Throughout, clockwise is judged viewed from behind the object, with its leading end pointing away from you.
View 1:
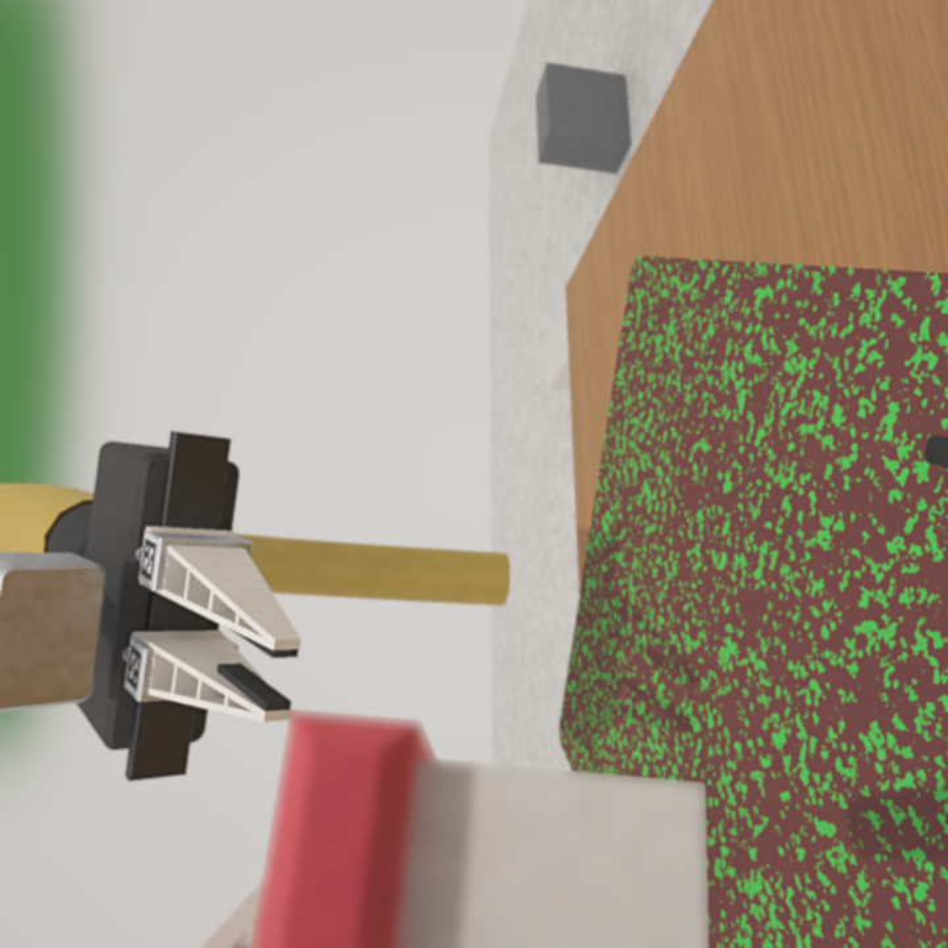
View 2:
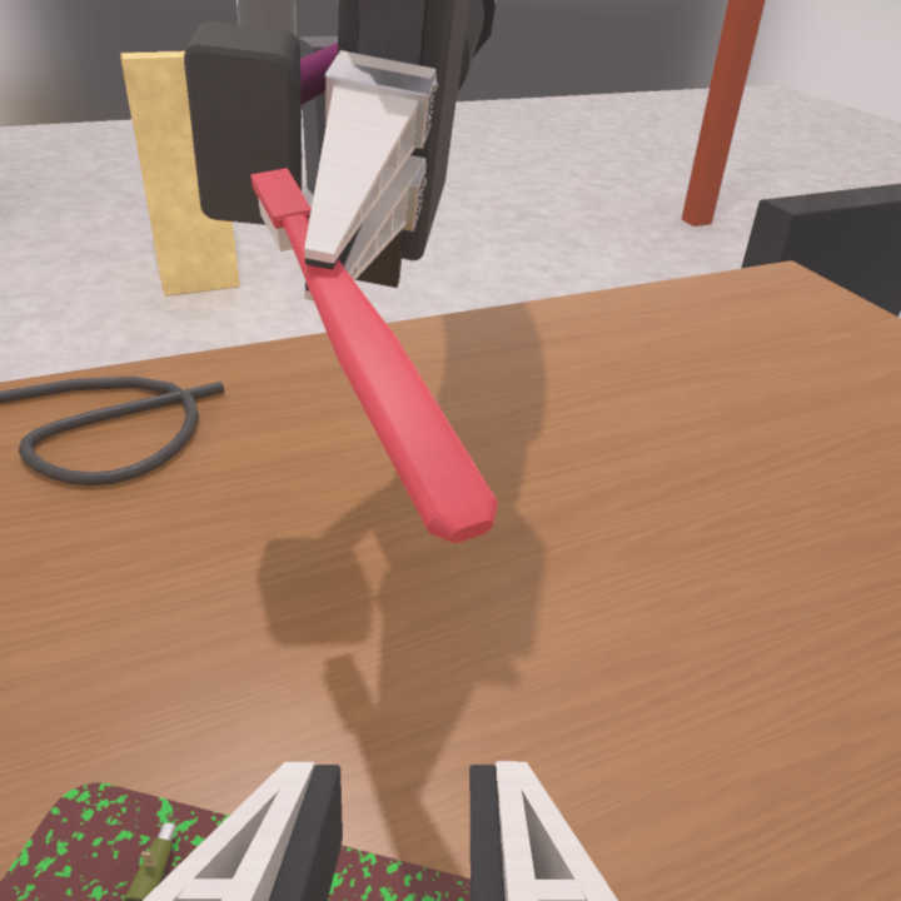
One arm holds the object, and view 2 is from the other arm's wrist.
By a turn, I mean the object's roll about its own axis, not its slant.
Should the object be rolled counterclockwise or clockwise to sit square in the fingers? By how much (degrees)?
counterclockwise, 4.9 degrees
